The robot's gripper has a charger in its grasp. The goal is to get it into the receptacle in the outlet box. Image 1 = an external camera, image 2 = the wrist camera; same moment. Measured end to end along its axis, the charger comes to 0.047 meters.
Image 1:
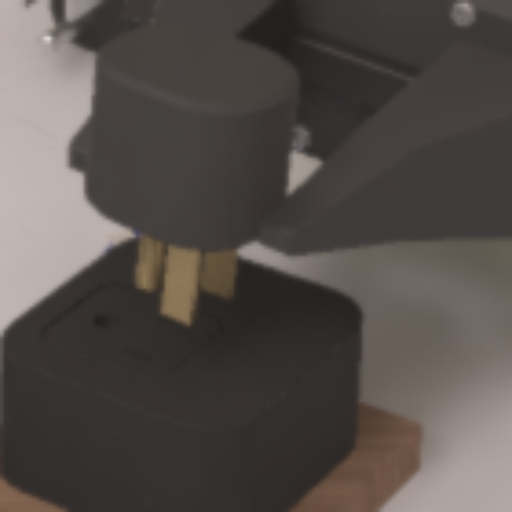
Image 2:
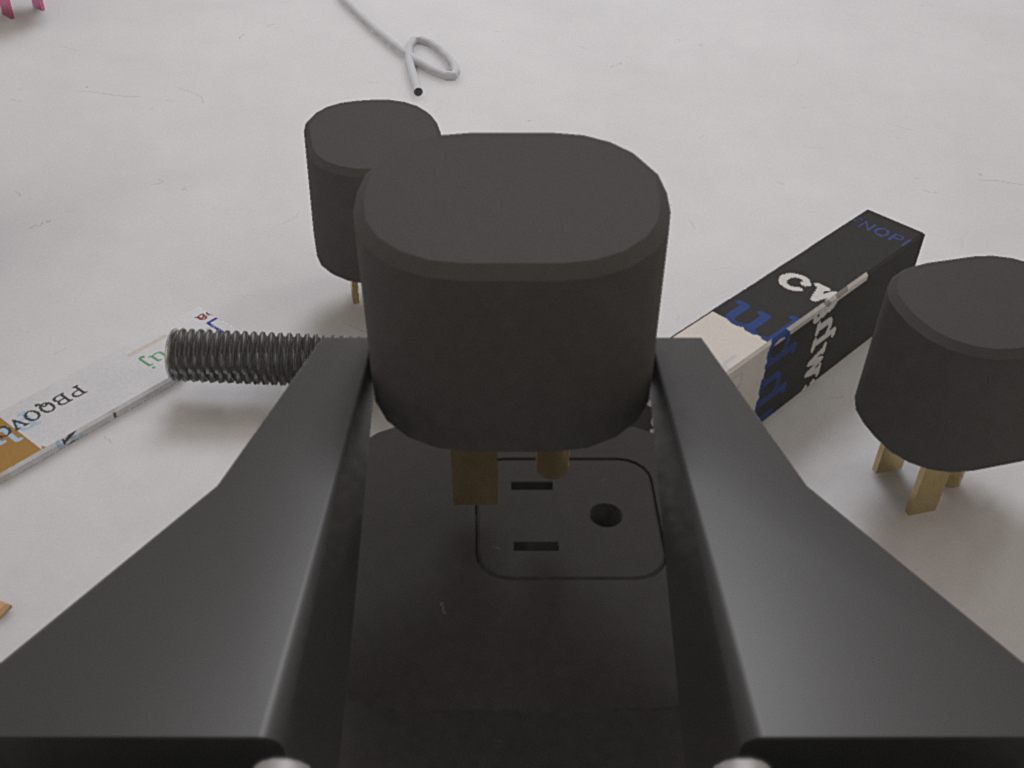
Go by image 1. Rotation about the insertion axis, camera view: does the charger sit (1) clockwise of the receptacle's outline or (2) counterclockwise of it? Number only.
1
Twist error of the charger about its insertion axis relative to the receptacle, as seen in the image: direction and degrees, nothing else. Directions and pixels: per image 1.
clockwise 2°
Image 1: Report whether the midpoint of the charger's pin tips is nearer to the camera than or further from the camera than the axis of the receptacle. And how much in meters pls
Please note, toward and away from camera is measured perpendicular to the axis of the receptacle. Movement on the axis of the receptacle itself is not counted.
nearer, 0.0044 m
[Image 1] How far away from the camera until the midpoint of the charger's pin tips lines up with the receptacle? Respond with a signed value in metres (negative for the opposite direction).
+0.0044
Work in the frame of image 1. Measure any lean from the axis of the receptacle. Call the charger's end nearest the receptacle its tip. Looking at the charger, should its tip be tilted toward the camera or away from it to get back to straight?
away
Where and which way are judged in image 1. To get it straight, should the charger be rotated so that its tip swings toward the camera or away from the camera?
Away from the camera
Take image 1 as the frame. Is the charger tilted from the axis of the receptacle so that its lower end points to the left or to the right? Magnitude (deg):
left, 4 degrees
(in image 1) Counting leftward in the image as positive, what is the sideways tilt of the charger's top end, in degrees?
-4°
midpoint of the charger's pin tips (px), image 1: (174, 296)
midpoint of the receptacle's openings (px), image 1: (132, 330)
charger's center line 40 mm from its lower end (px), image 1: (194, 99)
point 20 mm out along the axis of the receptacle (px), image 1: (135, 235)
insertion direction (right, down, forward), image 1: [-0.04, 0.96, 0.29]
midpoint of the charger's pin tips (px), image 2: (511, 469)
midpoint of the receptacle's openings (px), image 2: (567, 515)
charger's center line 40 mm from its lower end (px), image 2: (511, 244)
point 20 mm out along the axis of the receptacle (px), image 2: (576, 415)
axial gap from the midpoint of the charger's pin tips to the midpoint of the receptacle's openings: 0.0098 m
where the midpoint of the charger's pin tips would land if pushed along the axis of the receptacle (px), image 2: (509, 516)
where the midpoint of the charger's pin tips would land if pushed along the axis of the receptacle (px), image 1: (173, 343)
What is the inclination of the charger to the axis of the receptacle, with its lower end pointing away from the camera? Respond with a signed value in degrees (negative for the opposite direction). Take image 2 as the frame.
+4
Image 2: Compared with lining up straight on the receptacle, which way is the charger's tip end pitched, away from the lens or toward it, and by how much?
Away from the lens, 4°
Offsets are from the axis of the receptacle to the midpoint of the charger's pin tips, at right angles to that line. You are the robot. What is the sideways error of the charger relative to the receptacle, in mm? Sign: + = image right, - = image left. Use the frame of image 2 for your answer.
-8.8 mm
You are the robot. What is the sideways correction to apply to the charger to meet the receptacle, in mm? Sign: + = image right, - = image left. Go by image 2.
+8.8 mm
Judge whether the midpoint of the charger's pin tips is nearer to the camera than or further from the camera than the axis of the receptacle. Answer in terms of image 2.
nearer
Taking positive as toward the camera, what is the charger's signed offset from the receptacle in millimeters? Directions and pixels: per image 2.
+1.3 mm
